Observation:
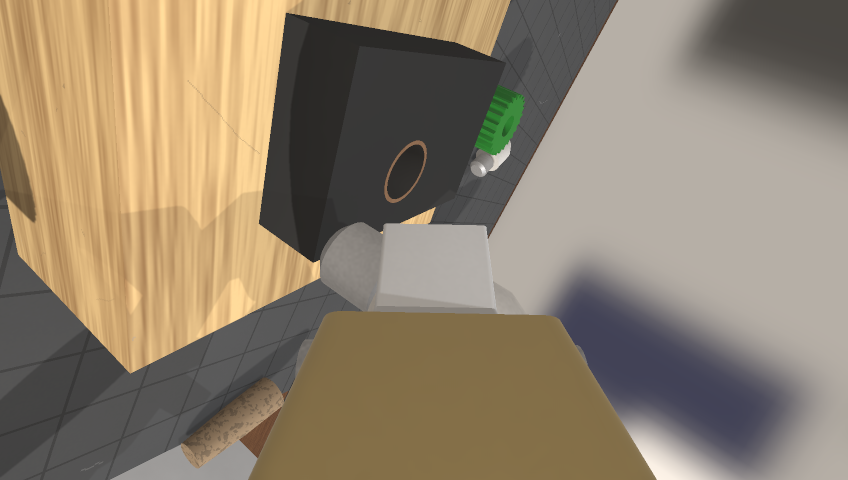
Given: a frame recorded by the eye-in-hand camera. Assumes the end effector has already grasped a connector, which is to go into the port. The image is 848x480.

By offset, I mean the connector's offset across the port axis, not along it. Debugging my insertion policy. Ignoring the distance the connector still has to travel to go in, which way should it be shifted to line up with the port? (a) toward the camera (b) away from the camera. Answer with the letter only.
b

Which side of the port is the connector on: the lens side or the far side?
the lens side

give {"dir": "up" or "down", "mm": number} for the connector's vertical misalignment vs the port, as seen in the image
{"dir": "down", "mm": 20.0}
